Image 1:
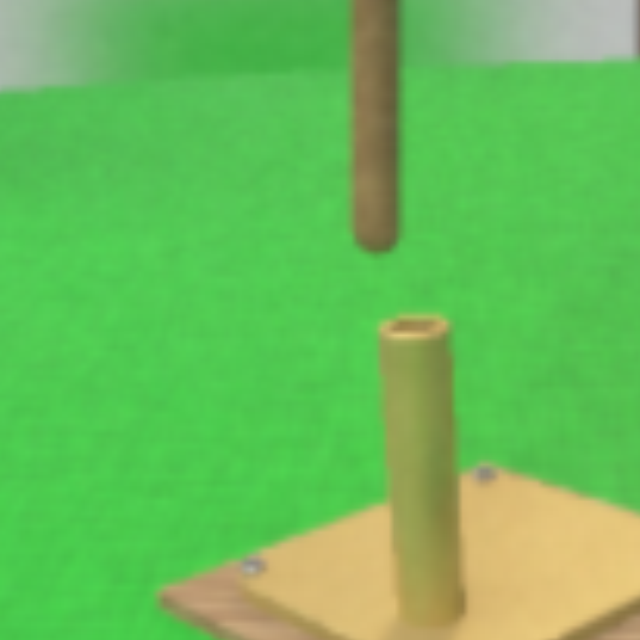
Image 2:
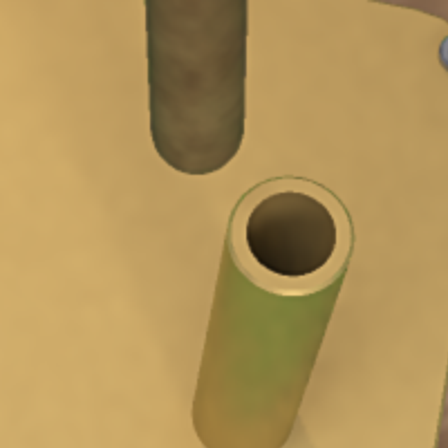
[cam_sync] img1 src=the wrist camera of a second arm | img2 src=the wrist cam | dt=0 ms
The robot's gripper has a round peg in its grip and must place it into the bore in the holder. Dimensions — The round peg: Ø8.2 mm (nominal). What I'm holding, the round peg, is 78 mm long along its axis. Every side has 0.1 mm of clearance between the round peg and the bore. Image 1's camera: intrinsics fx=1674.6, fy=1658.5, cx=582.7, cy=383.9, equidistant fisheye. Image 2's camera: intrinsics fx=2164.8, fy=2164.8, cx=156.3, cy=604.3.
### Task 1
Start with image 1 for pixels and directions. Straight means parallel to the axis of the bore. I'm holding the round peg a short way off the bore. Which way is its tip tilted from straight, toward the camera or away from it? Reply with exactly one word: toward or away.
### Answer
toward
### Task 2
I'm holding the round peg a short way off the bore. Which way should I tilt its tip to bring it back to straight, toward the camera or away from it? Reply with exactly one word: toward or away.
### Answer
away
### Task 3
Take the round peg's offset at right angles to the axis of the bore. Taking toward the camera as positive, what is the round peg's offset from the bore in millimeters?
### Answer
-8 mm
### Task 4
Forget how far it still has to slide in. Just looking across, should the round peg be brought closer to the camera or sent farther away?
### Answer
closer
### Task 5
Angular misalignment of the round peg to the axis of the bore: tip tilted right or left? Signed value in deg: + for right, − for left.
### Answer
-2
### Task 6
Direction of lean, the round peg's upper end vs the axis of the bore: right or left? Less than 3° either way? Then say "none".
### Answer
none
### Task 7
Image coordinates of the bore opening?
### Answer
(414, 325)
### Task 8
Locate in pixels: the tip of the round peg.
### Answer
(377, 254)
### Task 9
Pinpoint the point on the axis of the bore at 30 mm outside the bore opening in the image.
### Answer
(404, 147)
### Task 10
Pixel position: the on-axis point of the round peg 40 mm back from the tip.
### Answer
(375, 16)
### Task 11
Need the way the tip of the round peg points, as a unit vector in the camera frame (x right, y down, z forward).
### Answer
[0.00, 0.99, 0.16]
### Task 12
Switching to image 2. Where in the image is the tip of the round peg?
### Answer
(197, 153)
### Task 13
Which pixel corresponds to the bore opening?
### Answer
(291, 233)
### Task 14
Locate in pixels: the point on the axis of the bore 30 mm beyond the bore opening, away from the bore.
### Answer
(331, 83)
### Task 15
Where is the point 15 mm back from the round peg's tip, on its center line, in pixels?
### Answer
(196, 49)
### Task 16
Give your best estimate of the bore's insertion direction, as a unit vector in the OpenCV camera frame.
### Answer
[-0.05, 0.23, 0.97]
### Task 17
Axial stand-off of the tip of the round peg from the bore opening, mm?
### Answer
11 mm
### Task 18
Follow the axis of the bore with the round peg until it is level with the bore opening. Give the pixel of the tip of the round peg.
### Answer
(190, 202)
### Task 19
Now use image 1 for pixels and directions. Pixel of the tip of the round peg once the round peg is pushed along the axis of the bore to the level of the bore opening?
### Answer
(380, 314)
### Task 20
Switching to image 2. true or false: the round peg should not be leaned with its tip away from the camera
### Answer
false
